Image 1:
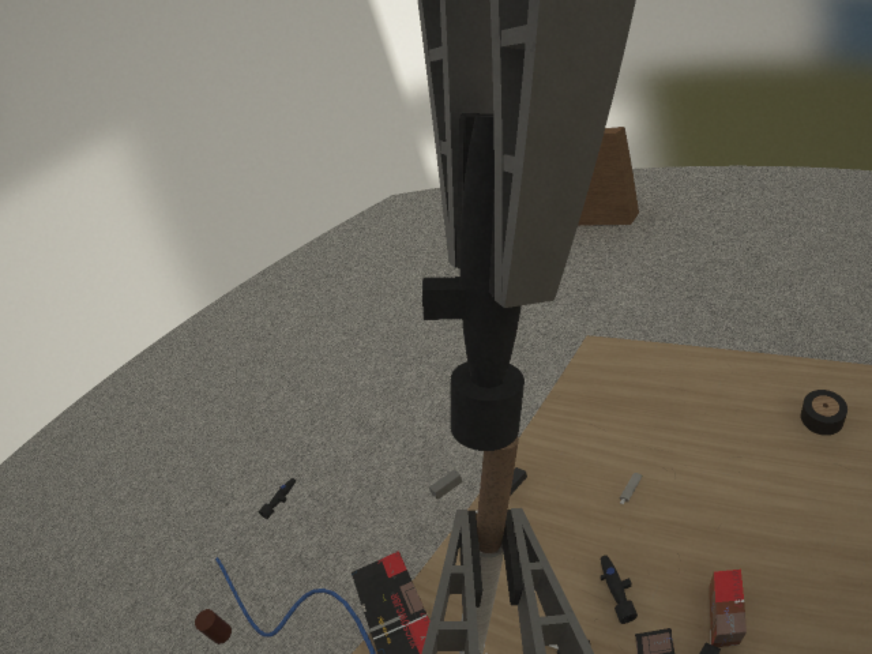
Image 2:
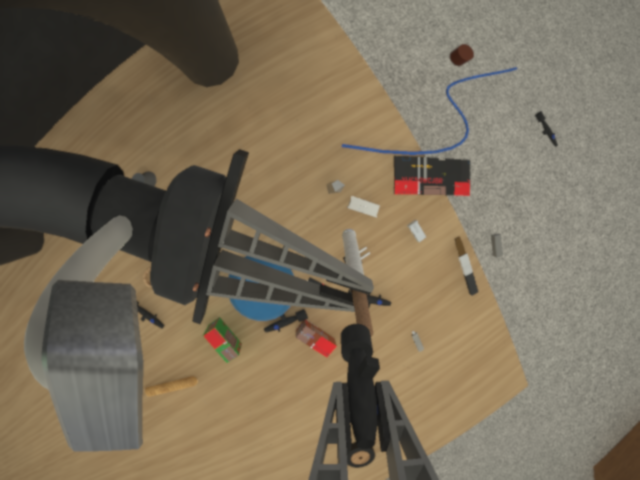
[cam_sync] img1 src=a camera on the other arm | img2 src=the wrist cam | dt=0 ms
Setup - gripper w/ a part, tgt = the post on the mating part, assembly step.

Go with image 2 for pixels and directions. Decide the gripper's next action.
Tilt the part's tail end 2.2 degrees farther from the camera, pivoting on its leading end. Shift the part 4.9 mm right and 9.5 mm farther from the camera. Then guide it straight on.
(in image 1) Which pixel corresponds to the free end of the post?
(501, 438)
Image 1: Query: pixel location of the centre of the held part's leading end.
(484, 428)
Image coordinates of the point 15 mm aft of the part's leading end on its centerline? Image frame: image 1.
(488, 366)
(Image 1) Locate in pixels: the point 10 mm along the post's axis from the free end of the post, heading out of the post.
(506, 403)
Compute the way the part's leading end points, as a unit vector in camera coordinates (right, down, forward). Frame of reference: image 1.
[0.02, 0.87, 0.50]
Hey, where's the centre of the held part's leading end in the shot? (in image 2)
(355, 334)
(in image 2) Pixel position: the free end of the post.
(365, 333)
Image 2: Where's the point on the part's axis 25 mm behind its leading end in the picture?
(359, 373)
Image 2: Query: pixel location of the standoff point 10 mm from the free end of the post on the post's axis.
(367, 347)
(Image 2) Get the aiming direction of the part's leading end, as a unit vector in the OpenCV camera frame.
[0.01, -0.43, 0.90]
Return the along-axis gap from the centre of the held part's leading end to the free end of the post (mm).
10.3
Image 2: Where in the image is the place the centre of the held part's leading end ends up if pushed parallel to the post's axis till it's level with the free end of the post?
(353, 320)
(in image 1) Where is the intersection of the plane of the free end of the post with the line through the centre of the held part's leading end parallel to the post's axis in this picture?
(481, 465)
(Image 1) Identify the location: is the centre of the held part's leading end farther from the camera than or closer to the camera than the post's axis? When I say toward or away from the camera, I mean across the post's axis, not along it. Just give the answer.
Closer
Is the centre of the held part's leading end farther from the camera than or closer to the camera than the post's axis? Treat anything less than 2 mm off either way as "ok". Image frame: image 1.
Closer
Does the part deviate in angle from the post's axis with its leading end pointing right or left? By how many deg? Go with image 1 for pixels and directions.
1.2 degrees right
